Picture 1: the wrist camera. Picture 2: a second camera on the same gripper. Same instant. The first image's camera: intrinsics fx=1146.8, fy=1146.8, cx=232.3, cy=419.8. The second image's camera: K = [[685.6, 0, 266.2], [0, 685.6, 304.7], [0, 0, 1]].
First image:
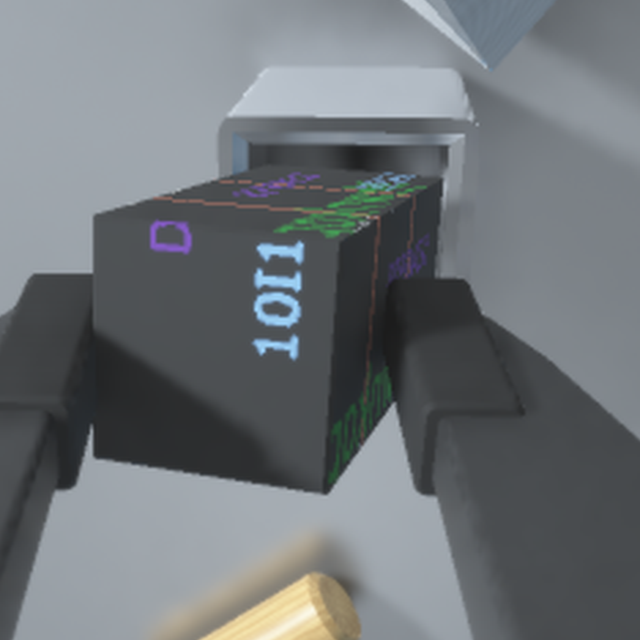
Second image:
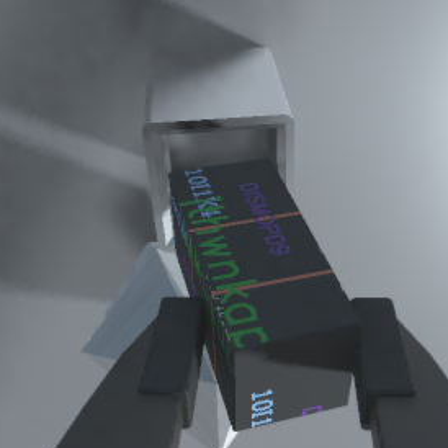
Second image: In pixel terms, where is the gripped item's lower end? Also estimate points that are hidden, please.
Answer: (220, 206)

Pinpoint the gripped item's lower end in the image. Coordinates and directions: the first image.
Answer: (348, 259)

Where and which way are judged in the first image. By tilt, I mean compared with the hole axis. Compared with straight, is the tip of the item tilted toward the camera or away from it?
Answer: The tip is tilted 6° away from the camera.

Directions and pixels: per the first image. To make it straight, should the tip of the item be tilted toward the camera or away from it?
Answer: The tip should be tilted 6° toward the camera.

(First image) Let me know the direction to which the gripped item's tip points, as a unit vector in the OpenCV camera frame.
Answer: [0.32, -0.28, 0.90]

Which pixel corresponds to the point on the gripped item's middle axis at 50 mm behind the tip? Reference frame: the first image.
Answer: (238, 335)

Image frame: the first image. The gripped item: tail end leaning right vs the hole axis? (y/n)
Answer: no

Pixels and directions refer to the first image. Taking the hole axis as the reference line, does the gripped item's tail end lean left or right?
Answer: left

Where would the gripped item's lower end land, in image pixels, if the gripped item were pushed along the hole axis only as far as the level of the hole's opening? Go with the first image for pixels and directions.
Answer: (351, 242)

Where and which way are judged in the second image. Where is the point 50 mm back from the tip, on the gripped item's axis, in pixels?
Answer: (280, 347)

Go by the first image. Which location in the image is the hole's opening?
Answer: (344, 245)

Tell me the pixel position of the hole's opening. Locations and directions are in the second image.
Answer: (222, 187)

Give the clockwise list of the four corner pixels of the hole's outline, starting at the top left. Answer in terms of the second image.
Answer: (159, 138), (277, 131), (279, 231), (172, 239)

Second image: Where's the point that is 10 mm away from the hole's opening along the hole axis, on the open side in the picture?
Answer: (224, 206)

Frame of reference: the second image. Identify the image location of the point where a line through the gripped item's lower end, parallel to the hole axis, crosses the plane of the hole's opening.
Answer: (219, 189)

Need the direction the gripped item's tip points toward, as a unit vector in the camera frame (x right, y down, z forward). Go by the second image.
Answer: [-0.29, -0.67, 0.68]

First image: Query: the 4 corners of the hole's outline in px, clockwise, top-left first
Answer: (246, 145), (449, 148), (437, 340), (247, 334)

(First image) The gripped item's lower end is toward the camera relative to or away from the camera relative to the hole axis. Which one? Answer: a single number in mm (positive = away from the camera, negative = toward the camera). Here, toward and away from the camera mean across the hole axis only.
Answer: -1
